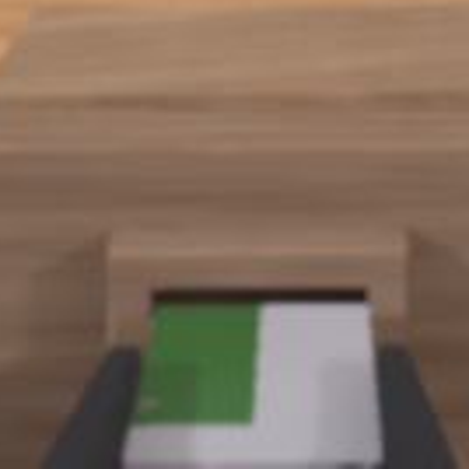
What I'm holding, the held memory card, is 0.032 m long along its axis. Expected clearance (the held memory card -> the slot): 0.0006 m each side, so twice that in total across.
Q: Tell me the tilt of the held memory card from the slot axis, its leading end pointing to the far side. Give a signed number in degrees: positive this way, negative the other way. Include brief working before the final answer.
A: Leading end at (262, 313)
30 mm back along its center line: (253, 459)
If it were straight, that would be at (252, 459)
The difference has a component of 0.1 px to the near side
At about 10.59 px/mm, that's 0.1 / 10.59 = 0.0 mm
Its back end leans asin(0.0 / 30) = 0° that way
Final answer: 0
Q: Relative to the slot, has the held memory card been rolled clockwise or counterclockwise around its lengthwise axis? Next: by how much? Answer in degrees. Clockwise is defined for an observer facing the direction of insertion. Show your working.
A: Across its leading end, its midline runs from (156, 314) to (368, 312)
Matched to the slot, that would run from (156, 314) to (368, 312)
So it's rolled about 0°
Final answer: 0°
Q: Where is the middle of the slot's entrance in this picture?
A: (258, 306)
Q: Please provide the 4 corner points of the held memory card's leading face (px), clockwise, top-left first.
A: (156, 305), (367, 303), (368, 322), (157, 323)
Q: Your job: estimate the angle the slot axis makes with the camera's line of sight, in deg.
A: 24
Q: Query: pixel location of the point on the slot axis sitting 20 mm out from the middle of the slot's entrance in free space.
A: (251, 394)
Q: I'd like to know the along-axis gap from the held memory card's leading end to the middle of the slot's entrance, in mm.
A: 2.0
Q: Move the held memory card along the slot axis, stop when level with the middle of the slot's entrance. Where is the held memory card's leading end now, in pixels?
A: (262, 306)
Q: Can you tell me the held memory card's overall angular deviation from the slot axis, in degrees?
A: 0
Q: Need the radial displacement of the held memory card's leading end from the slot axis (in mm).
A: 0.6
